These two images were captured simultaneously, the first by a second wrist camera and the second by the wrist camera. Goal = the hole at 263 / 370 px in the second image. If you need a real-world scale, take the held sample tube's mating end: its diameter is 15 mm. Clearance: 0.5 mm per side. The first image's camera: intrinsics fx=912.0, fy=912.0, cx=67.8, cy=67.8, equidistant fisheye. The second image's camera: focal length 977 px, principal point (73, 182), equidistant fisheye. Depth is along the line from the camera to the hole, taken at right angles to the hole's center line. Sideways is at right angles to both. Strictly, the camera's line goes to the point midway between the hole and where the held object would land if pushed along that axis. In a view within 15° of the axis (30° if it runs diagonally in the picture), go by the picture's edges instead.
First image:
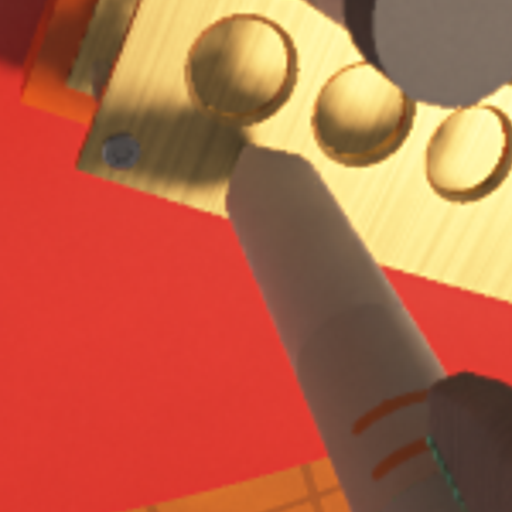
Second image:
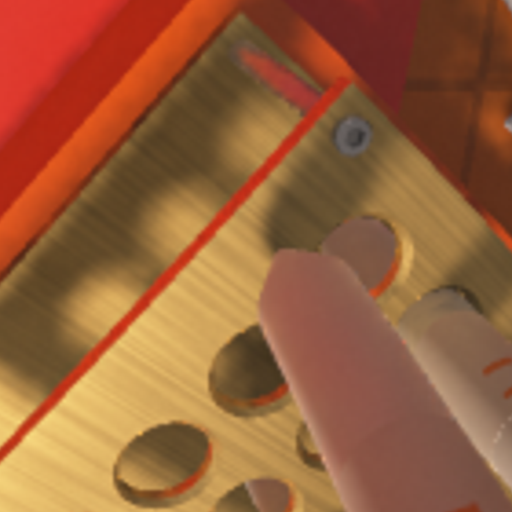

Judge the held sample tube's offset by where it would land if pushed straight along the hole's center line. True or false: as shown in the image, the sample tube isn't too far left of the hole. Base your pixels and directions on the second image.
True

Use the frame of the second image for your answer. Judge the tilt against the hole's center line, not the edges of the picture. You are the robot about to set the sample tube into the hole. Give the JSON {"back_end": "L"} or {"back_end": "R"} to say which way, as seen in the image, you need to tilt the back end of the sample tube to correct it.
{"back_end": "R"}

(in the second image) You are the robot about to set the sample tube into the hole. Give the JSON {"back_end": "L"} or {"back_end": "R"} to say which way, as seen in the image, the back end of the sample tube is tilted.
{"back_end": "L"}

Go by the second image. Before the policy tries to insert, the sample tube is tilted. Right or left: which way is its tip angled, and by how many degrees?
Right, 5 degrees

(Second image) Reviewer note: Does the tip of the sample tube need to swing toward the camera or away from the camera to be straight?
The tip needs to swing 4° toward the camera.

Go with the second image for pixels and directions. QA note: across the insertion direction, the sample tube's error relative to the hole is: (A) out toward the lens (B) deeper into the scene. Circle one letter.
A

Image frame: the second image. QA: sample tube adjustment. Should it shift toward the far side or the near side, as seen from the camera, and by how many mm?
Far side, 15 mm
